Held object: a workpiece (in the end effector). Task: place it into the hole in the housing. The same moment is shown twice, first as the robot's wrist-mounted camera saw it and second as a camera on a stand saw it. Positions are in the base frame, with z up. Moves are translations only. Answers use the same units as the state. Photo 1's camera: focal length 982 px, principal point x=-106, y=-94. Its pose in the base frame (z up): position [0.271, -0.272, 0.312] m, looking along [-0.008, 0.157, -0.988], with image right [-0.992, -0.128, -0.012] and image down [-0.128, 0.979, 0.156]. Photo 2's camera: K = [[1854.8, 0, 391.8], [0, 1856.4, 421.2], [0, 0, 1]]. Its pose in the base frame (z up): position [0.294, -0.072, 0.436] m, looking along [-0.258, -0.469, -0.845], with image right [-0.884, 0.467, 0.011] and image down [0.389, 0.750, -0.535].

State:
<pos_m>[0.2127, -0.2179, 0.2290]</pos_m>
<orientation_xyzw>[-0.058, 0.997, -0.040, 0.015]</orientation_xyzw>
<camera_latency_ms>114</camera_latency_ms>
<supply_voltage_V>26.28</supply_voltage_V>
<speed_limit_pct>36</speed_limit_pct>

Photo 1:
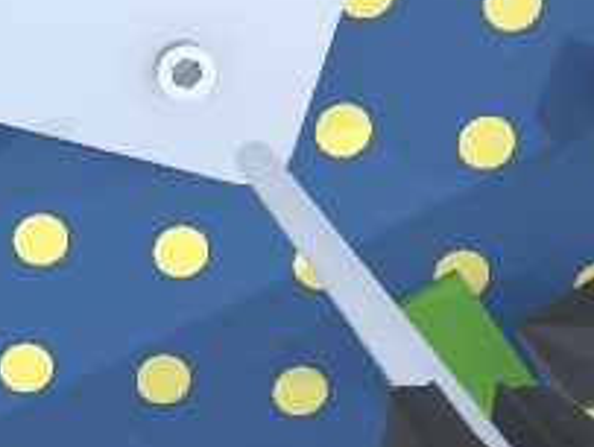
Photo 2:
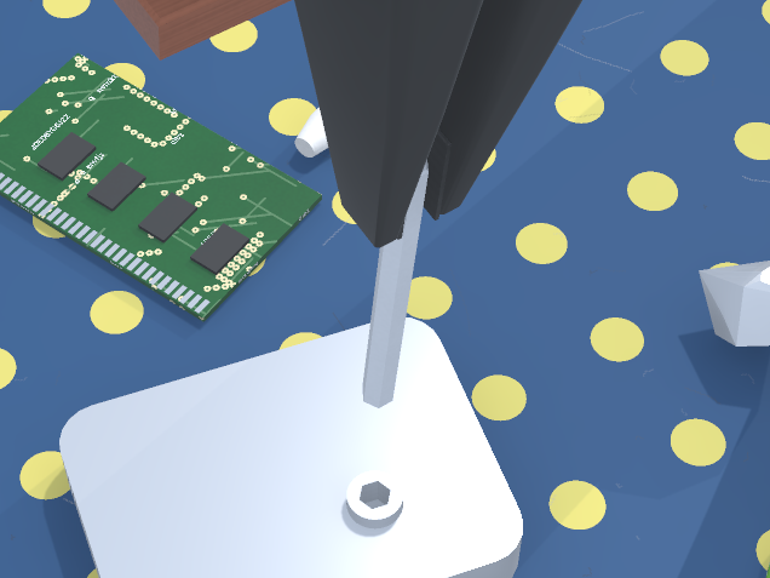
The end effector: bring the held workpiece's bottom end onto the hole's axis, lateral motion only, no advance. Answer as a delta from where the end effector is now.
[-0.0001, -0.0008, 0.0000]

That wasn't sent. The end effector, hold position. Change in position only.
[0.0000, 0.0000, 0.0000]
